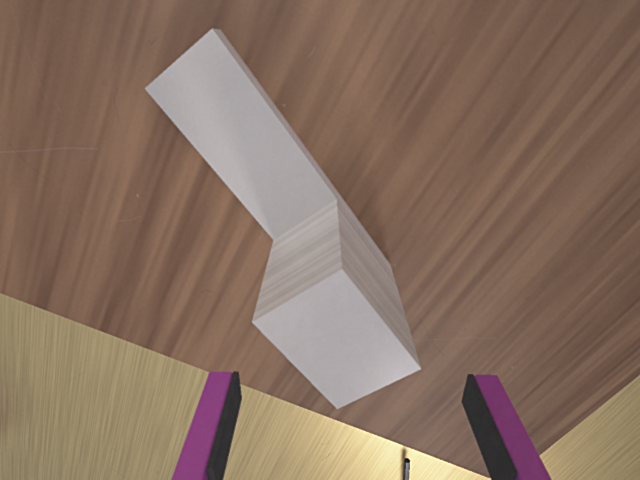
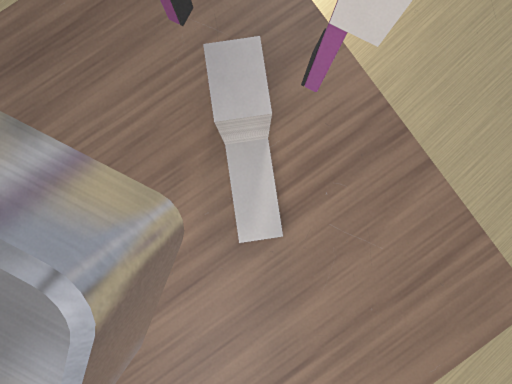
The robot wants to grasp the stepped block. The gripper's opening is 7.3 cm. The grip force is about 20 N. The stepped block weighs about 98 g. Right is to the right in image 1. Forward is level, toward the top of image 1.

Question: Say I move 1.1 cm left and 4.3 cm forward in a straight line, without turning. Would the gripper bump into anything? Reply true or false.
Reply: false
